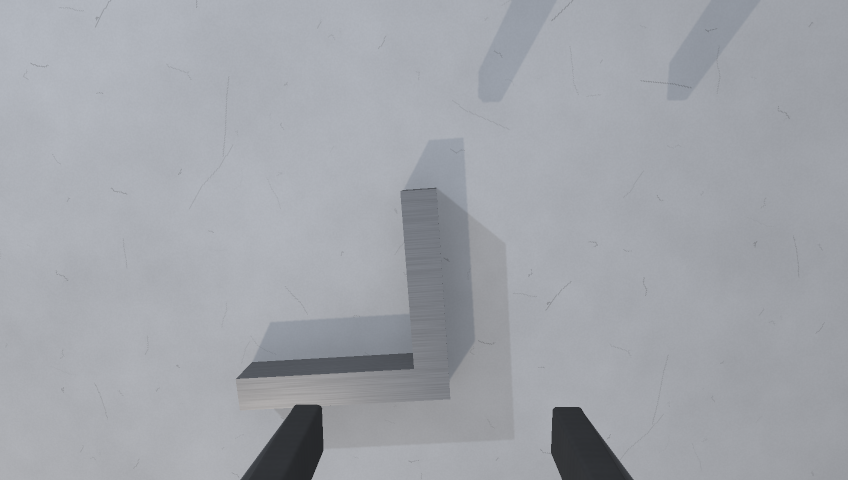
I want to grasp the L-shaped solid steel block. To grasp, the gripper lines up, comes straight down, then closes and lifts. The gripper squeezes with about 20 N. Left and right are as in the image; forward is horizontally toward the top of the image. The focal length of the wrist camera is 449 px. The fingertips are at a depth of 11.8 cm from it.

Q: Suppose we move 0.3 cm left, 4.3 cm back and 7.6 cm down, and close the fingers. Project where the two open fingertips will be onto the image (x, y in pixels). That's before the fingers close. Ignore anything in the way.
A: (361, 423) and (496, 425)

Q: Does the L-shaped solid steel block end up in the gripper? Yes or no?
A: No
